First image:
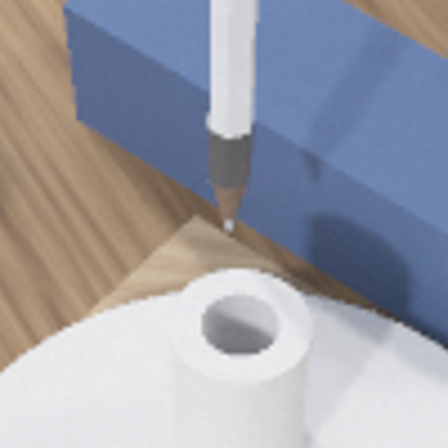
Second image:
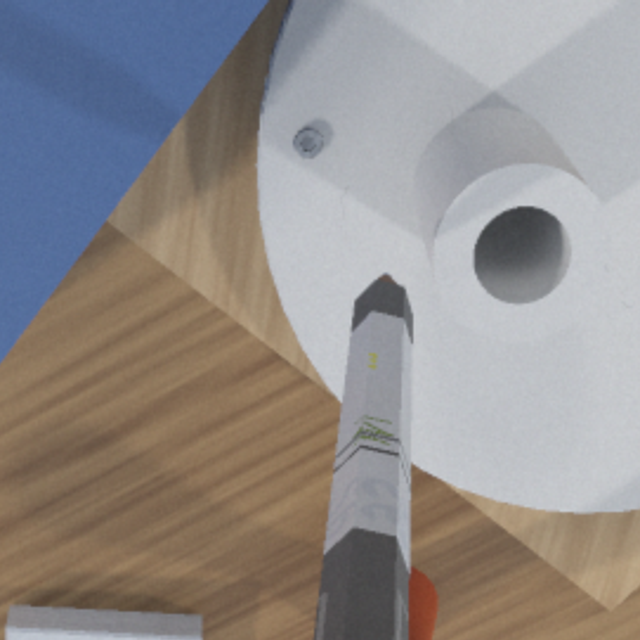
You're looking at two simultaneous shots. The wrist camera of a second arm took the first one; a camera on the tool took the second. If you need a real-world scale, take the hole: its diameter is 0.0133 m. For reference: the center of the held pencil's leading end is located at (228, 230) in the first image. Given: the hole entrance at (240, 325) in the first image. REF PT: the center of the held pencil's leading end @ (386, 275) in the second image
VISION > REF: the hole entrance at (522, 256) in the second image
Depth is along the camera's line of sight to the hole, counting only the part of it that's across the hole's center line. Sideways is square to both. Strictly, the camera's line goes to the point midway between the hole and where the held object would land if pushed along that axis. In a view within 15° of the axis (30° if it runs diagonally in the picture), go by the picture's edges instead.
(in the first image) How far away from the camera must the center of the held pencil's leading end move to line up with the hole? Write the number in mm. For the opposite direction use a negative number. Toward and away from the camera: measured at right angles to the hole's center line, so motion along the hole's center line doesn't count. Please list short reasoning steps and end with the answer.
The first image: leading end at (228, 230), hole at (240, 325)
The second image: leading end at (386, 275), hole at (522, 256)
Let g be the gap along the axis, d the offset away from the first image's camera, and s the offset to the right in the first image
s ≈ -2.7 mm
In the first image it looks 16.2 mm out along the axis: 0.62 g + 0.79 d = 16.2
In the second image it looks -6.3 mm out along the axis: 0.33 g - 0.5 d - 0.8 s = -6.3
Solving: g = 2.5 mm, d = 18.6 mm
Answer: -18.6

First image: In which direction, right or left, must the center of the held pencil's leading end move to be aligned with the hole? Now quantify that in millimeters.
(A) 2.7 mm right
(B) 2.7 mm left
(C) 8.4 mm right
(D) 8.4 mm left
A

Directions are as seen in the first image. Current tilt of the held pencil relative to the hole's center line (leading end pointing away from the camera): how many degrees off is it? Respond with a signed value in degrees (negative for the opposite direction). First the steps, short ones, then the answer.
If it were straight, the held pencil would be seen about 41° from end-on
It's seen about 46° from end-on
Its back end leans 46 - 41 = 5° farther from the camera, so its leading end points closer to the camera
Answer: -5
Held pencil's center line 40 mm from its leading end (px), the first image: (233, 49)
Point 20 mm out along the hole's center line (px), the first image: (244, 247)
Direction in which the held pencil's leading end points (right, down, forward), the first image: [-0.05, 0.69, 0.73]
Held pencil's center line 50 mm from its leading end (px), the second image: (375, 430)
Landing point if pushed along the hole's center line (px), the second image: (384, 268)
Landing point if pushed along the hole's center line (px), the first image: (228, 240)

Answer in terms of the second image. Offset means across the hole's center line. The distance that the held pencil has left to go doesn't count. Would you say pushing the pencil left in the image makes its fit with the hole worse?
Yes

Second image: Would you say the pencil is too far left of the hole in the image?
Yes
